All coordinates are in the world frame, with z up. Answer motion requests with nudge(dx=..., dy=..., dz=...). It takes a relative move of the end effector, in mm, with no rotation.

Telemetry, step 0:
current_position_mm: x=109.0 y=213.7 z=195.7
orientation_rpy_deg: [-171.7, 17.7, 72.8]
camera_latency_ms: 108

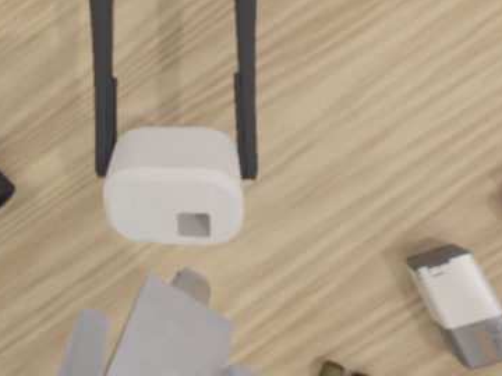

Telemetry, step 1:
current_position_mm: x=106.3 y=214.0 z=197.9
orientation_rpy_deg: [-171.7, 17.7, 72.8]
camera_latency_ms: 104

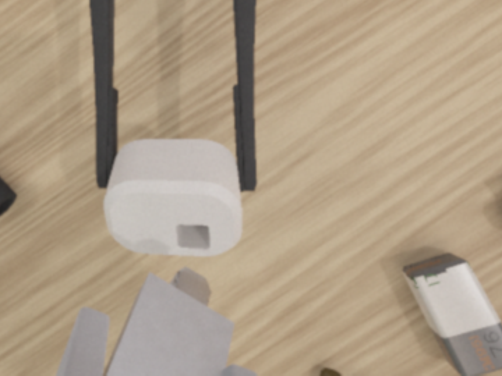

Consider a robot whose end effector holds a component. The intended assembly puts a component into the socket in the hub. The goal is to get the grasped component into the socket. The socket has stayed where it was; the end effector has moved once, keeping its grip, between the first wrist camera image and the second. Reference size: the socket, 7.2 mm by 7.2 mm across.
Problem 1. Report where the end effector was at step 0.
x=109.0 y=213.7 z=195.7

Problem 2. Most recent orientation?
[-171.7, 17.7, 72.8]

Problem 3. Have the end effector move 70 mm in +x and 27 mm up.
nudge(dx=70.0, dy=0.0, dz=27.0)
